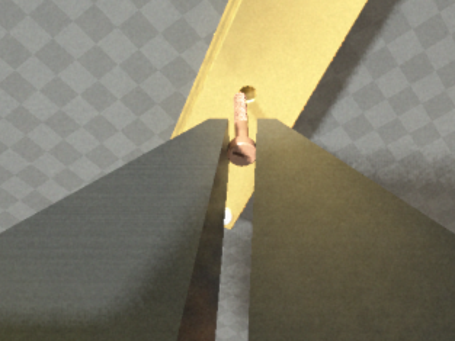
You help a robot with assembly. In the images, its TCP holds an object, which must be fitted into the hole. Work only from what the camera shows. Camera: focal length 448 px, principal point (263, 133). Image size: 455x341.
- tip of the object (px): (239, 97)
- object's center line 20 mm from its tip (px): (242, 147)
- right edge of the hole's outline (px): (256, 93)
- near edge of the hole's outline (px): (247, 86)
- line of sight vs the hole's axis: 30°
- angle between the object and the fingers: 5°
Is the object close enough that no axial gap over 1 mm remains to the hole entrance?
no
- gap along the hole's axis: 7 mm
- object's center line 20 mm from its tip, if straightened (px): (239, 149)
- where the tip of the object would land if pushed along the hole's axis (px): (240, 82)
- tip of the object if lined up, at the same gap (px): (248, 109)
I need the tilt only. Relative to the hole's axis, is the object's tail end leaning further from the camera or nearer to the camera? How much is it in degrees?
nearer, 1°
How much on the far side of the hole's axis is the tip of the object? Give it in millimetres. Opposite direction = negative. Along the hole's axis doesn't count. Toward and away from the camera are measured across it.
-3
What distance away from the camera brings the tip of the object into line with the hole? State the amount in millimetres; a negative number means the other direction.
3
